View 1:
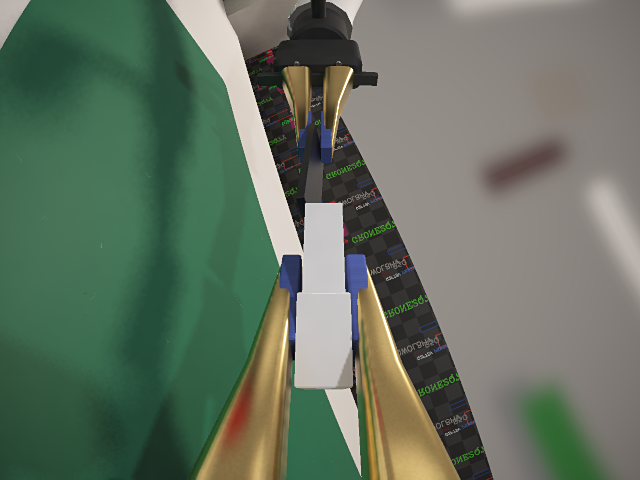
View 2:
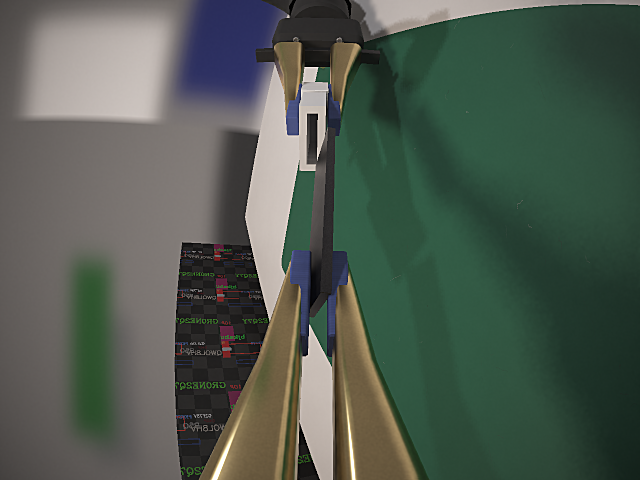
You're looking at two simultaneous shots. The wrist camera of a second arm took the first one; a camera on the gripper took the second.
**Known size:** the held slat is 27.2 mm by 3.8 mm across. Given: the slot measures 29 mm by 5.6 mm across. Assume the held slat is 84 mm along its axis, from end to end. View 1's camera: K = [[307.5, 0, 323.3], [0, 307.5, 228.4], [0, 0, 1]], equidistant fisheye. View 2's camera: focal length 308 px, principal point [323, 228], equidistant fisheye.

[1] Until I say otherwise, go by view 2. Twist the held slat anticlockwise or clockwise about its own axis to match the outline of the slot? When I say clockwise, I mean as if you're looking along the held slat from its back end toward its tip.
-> anticlockwise
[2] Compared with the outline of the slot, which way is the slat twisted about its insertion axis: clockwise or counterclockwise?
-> It's twisted clockwise.
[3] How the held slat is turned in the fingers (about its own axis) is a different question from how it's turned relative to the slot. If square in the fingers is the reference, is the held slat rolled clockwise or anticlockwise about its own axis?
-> clockwise
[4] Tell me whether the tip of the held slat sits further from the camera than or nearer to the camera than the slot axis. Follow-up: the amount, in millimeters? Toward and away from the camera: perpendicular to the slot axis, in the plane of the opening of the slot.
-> 2.3 mm further
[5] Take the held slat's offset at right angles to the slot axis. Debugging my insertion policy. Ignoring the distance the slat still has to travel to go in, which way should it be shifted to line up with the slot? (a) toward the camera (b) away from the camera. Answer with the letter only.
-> a
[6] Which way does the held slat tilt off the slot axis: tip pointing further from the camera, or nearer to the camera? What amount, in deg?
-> 19° nearer
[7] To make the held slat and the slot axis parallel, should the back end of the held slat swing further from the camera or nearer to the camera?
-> nearer
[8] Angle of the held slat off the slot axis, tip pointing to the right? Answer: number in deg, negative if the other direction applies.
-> 1
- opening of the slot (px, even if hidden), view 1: [323, 228]
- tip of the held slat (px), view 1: [307, 222]
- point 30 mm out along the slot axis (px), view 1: [323, 174]
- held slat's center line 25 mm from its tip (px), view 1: [311, 190]
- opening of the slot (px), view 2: [312, 139]
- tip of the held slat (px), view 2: [325, 147]
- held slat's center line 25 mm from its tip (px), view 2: [323, 182]
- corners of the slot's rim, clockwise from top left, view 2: [306, 113], [317, 113], [316, 164], [306, 164]
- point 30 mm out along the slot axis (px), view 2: [309, 163]
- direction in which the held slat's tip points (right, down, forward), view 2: [0.04, -0.83, 0.56]
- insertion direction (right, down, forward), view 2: [0.00, -0.60, 0.80]
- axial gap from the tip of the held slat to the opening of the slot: 4.5 mm
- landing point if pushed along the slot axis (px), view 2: [325, 144]
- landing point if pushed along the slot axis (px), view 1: [307, 231]
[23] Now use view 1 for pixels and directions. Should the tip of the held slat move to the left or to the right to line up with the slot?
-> right
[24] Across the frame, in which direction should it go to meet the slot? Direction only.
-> right
